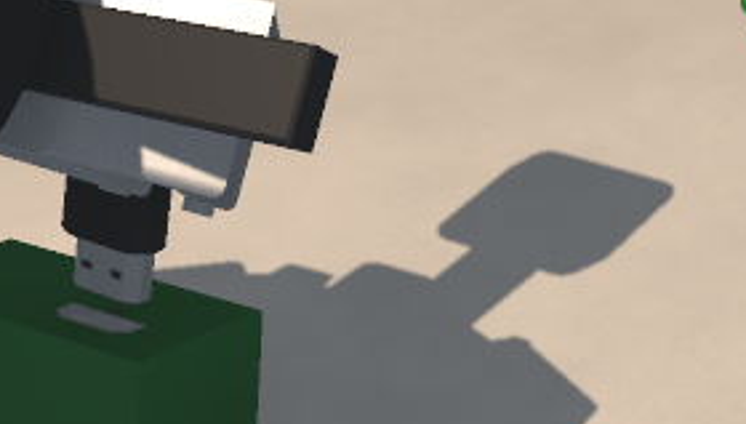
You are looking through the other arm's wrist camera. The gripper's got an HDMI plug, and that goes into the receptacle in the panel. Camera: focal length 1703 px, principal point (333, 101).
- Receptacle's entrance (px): (97, 319)
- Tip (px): (107, 291)
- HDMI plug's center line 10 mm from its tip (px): (113, 232)
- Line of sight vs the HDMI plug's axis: 70.3°
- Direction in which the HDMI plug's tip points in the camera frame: [-0.12, 0.97, 0.22]
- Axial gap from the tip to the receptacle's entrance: 5 mm
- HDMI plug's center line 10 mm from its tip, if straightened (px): (109, 232)
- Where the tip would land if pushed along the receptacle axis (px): (106, 318)
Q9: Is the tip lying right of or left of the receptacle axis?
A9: Right
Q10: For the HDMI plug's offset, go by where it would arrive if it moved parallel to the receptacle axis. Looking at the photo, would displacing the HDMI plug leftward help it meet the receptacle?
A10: Yes
